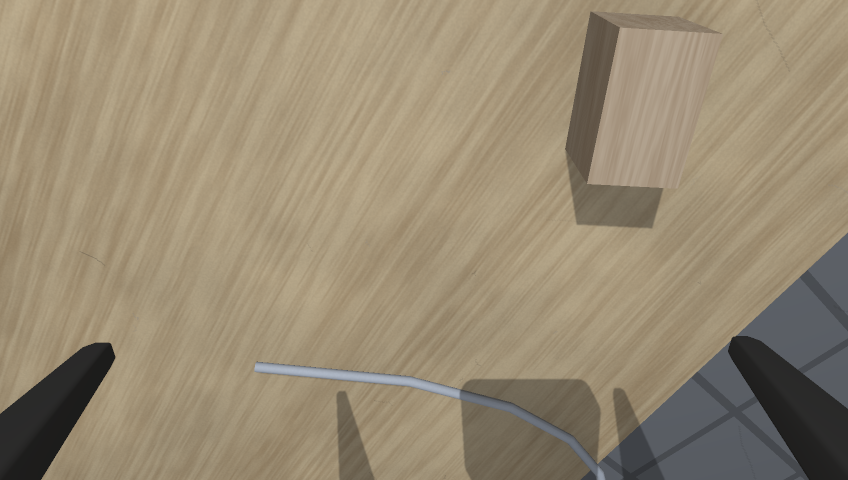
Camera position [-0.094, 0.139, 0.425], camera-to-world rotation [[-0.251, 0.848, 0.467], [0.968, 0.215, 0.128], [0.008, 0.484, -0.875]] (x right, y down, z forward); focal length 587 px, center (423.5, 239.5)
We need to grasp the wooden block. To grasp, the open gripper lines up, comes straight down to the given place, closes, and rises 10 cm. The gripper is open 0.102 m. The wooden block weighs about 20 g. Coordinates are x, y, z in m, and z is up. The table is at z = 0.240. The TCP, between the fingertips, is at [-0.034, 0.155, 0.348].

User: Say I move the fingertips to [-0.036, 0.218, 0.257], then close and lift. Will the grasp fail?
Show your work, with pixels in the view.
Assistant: Open fingertips: [453, 195] and [777, 192]
Their height above the table: 0.017 m
Way in: clear.
Between the pads: nothing. They close 0.005 m to the side of it.
Answer: Yes
